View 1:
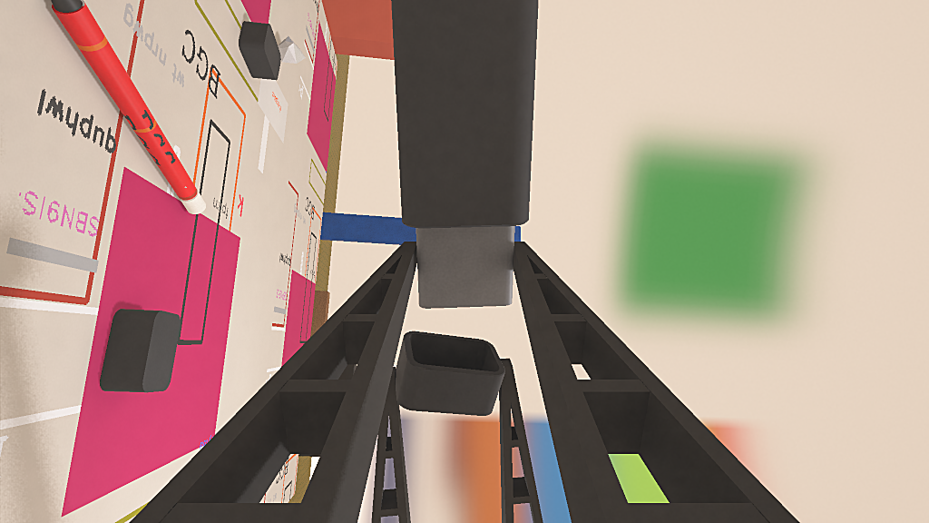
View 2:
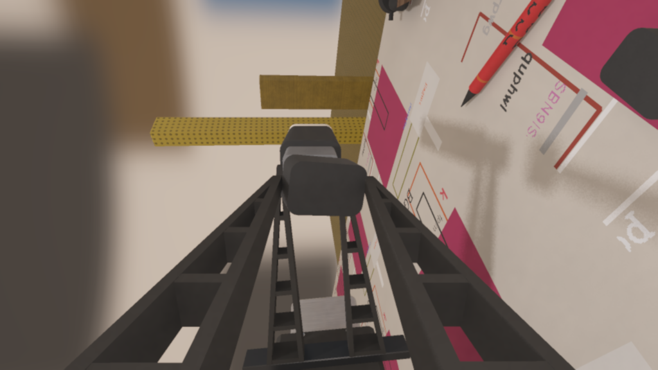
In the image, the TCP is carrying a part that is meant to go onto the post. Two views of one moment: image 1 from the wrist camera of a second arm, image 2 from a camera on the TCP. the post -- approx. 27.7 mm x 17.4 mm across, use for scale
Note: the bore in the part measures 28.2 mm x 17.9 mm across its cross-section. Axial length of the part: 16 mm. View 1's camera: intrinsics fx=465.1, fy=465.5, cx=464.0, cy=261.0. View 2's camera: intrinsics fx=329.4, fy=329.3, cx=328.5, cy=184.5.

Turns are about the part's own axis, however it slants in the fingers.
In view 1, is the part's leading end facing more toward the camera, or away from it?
toward

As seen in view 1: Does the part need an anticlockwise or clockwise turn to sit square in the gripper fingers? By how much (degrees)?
7° clockwise

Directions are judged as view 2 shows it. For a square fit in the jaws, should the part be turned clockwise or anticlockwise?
anticlockwise

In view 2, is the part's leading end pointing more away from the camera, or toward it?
away

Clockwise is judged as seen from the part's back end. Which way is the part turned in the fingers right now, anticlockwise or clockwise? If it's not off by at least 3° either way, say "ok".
clockwise
